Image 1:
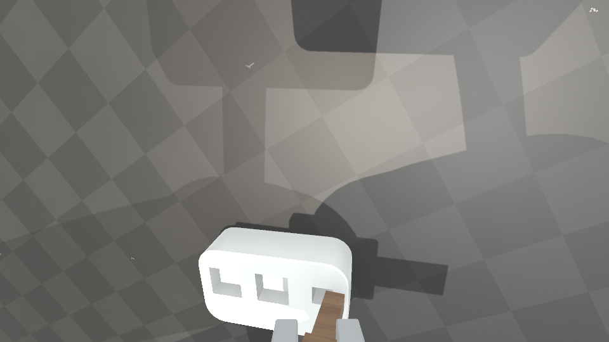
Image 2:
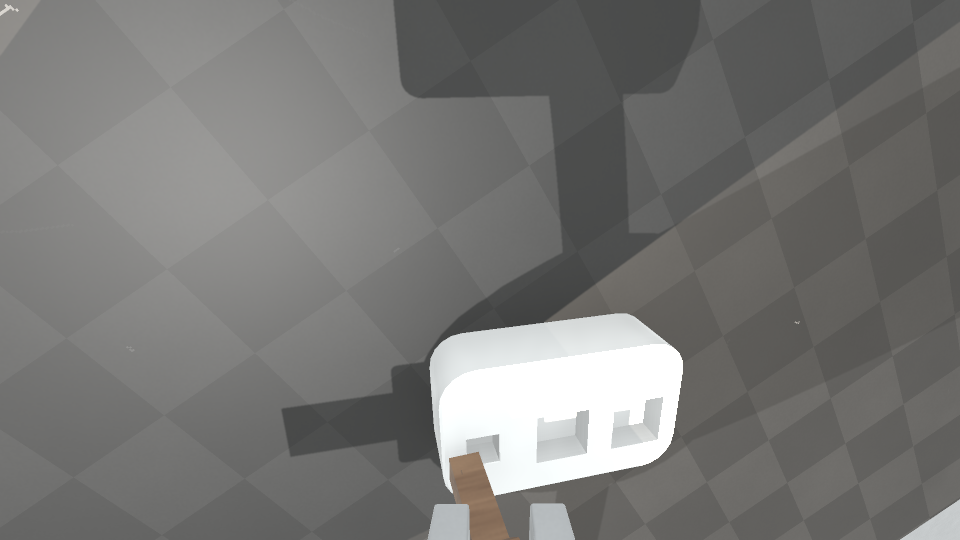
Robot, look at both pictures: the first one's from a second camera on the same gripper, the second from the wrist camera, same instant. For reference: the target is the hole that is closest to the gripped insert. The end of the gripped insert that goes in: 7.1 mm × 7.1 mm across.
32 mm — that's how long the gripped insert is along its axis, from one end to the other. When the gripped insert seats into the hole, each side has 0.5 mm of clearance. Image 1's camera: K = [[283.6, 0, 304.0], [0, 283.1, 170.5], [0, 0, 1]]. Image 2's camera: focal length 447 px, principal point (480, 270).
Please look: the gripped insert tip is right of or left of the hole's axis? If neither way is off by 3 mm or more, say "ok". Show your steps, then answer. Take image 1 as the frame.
Tip at (334, 300), hole at (322, 297)
Gap along the axis ≈ 2.1 mm
Pushed straight in, it lands at (335, 296)
Its miss has a component of 13.0 px right
Scale that way ≈ 2.63 px/mm
Offset = 13.0 / 2.63 = 4.9 mm
=> Right

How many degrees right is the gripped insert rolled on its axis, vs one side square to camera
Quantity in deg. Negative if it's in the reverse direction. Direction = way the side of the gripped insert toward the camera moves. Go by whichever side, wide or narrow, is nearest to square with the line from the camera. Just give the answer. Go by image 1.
-11

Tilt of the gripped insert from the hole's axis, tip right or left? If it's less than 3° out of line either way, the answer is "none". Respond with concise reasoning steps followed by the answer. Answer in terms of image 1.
Tip at (334, 300)
10 mm back along its center line: (329, 319)
If it were straight, that would be at (331, 322)
The difference has a component of 2.3 px left
At about 2.97 px/mm, that's 2.3 / 2.97 = 0.8 mm
Its back end leans asin(0.8 / 10) = 5° that way, so its tip points right
=> Right

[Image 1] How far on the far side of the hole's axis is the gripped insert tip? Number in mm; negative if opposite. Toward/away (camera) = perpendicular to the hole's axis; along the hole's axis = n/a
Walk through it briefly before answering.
Image 1: tip at (334, 300), hole at (322, 297)
Image 2: tip at (464, 465), hole at (483, 451)
Let g be the gap along the axis, d the offset away from image 1's camera, and s the offset to the right in image 1
s ≈ 5.0 mm
In image 1 it looks -0.1 mm out along the axis: 0.7 g + 0.72 d - 0.02 s = -0.1
In image 2 it looks 1.5 mm out along the axis: 0.69 g - 0.68 d - 0.26 s = 1.5
Solving: g = 2.1 mm, d = -2.0 mm
=> -2.0

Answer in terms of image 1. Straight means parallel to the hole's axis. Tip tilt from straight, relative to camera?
6° away from the camera.

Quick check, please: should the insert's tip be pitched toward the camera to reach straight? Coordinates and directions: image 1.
Yes
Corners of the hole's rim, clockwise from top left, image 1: (311, 287), (332, 290), (332, 306), (312, 303)
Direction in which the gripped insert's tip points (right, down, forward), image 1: [0.28, -0.22, 0.93]
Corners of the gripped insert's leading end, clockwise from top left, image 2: (449, 458), (478, 451), (478, 472), (449, 479)
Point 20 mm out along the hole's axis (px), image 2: (505, 520)
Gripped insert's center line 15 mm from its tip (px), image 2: (481, 523)
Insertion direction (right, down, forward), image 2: [-0.22, -0.33, 0.92]
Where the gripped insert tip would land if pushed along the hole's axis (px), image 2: (462, 459)
